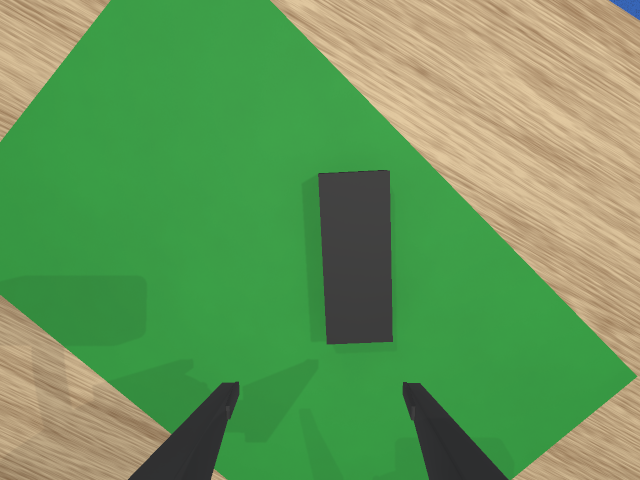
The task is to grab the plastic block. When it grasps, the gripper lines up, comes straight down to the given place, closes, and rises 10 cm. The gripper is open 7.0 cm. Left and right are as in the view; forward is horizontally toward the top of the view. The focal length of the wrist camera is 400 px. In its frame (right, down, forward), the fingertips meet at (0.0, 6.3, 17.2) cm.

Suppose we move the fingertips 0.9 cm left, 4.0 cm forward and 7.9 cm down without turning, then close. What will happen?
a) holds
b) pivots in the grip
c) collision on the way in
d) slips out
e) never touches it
c

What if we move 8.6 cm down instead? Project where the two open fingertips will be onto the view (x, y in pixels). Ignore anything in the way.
(267, 314) and (376, 314)

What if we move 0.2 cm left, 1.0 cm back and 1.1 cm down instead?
(241, 395) and (393, 395)

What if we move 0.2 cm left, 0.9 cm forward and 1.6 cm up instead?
(224, 388) and (405, 388)

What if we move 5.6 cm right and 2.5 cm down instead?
(364, 360) and (508, 360)

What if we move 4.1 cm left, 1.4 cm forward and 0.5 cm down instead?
(146, 350) and (306, 351)

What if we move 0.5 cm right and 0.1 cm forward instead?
(250, 384) and (413, 385)

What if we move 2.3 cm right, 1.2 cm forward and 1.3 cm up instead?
(290, 377) and (468, 378)

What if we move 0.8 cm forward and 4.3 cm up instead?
(210, 437) and (429, 438)
